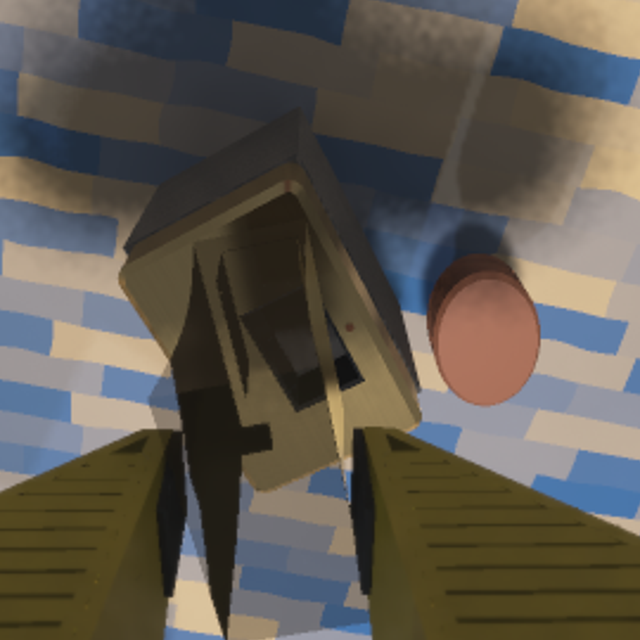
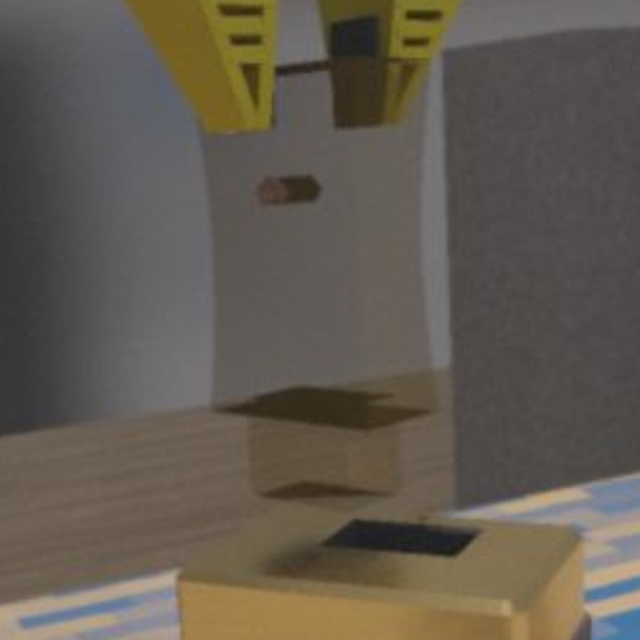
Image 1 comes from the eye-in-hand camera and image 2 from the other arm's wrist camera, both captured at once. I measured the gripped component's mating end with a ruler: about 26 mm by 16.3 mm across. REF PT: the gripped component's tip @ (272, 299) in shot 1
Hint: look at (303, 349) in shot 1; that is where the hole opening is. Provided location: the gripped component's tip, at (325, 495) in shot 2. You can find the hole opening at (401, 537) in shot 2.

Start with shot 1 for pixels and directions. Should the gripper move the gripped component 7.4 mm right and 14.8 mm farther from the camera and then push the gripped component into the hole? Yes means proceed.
No. Twist the gripped component 16° counterclockwise, as seen from its rear end. Then make that move, and guide it straight in.

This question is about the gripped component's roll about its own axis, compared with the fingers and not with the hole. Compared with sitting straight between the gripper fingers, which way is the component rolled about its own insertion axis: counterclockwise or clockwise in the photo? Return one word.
counterclockwise

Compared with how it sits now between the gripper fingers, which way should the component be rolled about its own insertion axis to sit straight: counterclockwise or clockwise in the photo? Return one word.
clockwise

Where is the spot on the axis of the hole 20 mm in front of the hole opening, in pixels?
(302, 388)

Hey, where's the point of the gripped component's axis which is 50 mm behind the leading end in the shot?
(270, 405)

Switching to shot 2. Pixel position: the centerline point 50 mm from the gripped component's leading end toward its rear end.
(314, 245)

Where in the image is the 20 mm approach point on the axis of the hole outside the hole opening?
(397, 439)

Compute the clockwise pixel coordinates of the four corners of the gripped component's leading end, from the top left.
(255, 495), (304, 480), (397, 495), (348, 512)

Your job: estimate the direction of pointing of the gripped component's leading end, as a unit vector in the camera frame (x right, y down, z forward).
[0.05, 0.97, 0.23]

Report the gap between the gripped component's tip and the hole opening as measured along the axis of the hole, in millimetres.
7.2 mm

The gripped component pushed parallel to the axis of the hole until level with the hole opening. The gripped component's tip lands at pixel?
(327, 529)

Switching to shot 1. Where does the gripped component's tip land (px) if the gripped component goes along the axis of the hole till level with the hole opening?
(273, 287)
